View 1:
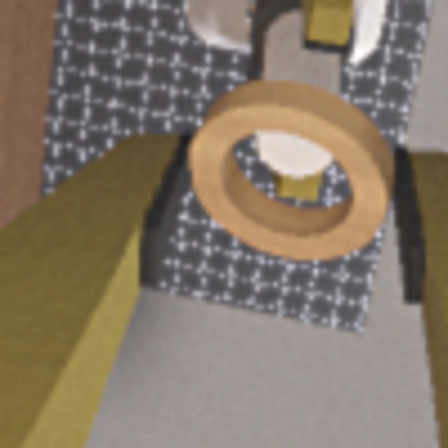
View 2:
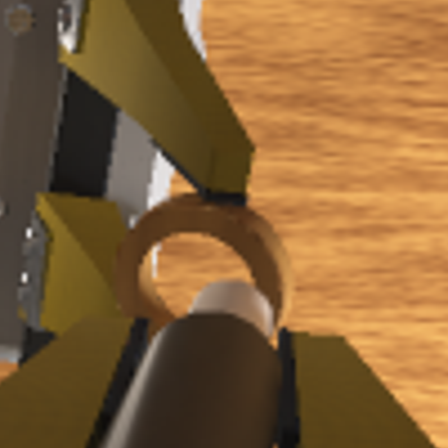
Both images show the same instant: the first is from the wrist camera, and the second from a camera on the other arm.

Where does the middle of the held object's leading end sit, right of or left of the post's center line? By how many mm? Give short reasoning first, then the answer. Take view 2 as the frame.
Leading end at (196, 289), post at (230, 319)
Gap along the axis ≈ 10.5 mm
Pushed straight on, it lands at (187, 310)
Its miss has a component of 43.0 px left
Scale that way ≈ 9.24 px/mm
Offset = 43.0 / 9.24 = 4.7 mm
Answer: 4.7 mm left
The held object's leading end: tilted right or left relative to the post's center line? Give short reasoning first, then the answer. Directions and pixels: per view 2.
Leading end at (196, 289)
10 mm back along its center line: (221, 256)
If it were straight, that would be at (204, 271)
The difference has a component of 16.9 px right
At about 8.25 px/mm, that's 16.9 / 8.25 = 2.0 mm
Its tail end leans asin(2.0 / 10) = 12° that way, so its leading end points left
Answer: left
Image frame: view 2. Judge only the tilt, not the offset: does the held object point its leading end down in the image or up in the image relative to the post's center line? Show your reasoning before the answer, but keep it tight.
Leading end at (196, 289)
10 mm back along its center line: (221, 256)
If it were straight, that would be at (204, 271)
The difference has a component of 16.4 px up in the image
At about 8.1 px/mm, that's 16.4 / 8.1 = 2.0 mm
Its tail end leans asin(2.0 / 10) = 12° that way, so its leading end points down in the image
Answer: down
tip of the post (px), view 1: (297, 142)
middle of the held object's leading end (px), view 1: (297, 157)
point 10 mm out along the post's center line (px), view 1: (295, 193)
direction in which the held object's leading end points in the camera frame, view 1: [0.30, -0.64, 0.71]
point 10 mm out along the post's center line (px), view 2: (236, 298)
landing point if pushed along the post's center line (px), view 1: (299, 105)
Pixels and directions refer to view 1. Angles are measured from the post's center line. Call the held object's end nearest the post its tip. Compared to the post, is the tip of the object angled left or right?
Right.
